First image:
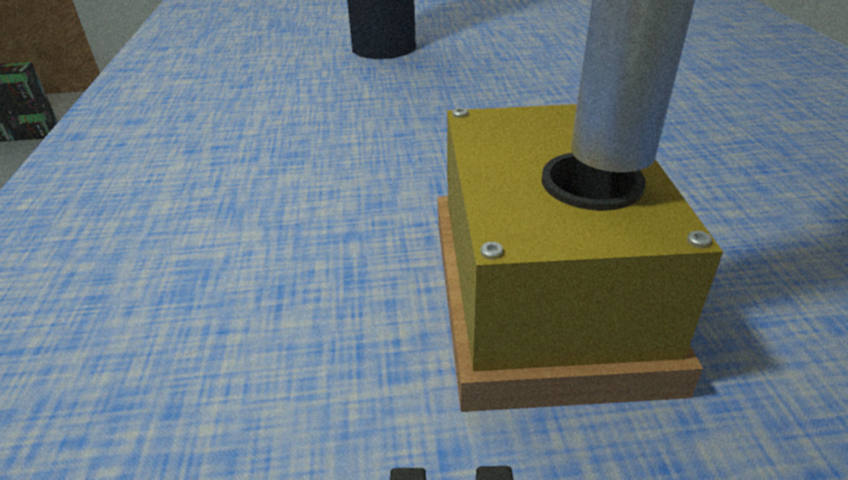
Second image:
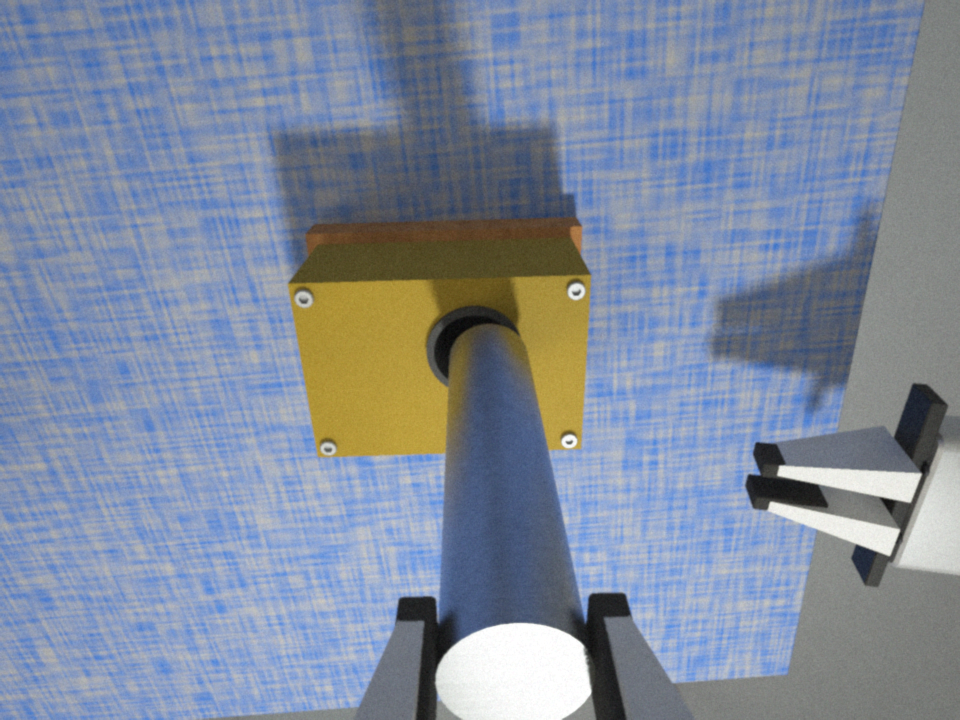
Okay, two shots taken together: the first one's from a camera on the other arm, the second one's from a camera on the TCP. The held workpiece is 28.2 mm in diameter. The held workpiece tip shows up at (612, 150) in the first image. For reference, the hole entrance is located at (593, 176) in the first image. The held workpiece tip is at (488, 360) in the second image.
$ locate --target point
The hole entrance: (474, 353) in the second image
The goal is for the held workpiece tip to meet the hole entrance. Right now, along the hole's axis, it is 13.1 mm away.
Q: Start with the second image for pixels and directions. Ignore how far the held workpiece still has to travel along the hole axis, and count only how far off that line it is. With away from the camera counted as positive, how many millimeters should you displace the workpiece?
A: 3.3 mm
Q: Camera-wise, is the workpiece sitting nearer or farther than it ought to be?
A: nearer
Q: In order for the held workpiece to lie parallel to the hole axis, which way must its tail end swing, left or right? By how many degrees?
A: 0°
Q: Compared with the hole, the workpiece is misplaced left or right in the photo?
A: Right
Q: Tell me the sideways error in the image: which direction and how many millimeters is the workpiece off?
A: Right, 5.1 mm
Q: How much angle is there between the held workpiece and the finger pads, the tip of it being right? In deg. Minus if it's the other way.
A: -1
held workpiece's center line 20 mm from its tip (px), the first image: (623, 95)
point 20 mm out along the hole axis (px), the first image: (601, 125)
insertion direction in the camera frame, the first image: [0.03, 0.79, 0.61]
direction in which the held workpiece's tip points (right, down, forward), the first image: [0.03, 0.79, 0.61]
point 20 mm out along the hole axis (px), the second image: (475, 378)
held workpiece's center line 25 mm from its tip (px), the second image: (491, 395)
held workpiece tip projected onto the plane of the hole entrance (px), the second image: (487, 344)
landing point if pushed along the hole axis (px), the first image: (606, 183)
